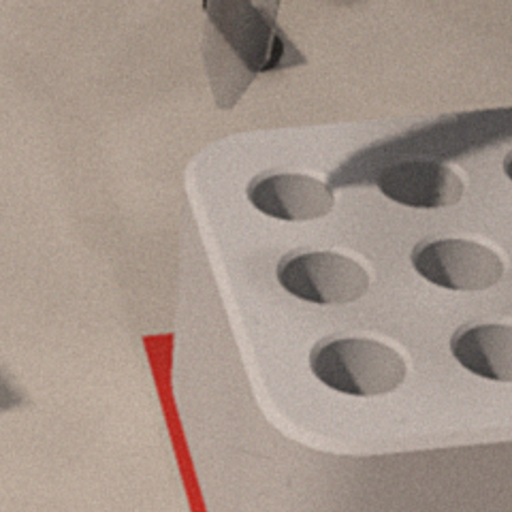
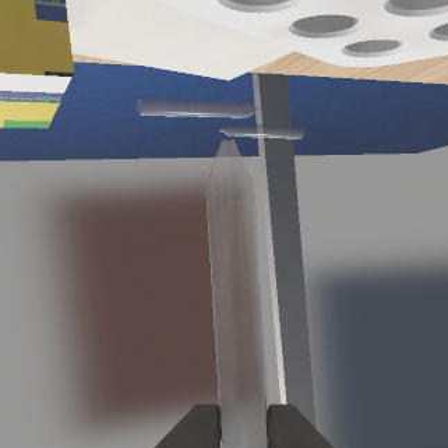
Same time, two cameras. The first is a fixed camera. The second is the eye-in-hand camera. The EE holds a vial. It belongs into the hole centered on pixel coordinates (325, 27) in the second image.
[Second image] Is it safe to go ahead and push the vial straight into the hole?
No. Tilt the vial's rear end 4° left and 5° to the far side, pivoting on its tip. Move the vial 17.4 mm right and 2.3 mm to the far side. Then slide it straight in.
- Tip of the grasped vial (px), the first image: (224, 105)
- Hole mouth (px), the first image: (325, 273)
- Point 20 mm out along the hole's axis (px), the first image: (341, 148)
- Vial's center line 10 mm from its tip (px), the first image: (237, 37)
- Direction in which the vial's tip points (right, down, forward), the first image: [-0.06, 0.74, 0.67]
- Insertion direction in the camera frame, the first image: [0.04, 0.71, 0.71]
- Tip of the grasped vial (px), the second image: (227, 140)
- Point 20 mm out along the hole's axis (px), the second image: (322, 143)
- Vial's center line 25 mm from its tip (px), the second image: (235, 277)
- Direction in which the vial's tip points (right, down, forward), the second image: [-0.06, -0.99, -0.08]
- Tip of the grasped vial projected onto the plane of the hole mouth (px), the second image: (226, 25)
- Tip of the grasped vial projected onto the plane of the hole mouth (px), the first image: (215, 226)
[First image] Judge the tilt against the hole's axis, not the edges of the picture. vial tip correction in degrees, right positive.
5
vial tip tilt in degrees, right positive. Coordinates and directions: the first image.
-5
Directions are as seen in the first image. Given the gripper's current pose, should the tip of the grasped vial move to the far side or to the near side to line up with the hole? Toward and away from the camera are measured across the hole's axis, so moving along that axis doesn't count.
Near side
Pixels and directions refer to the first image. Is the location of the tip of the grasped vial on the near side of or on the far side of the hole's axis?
Far side
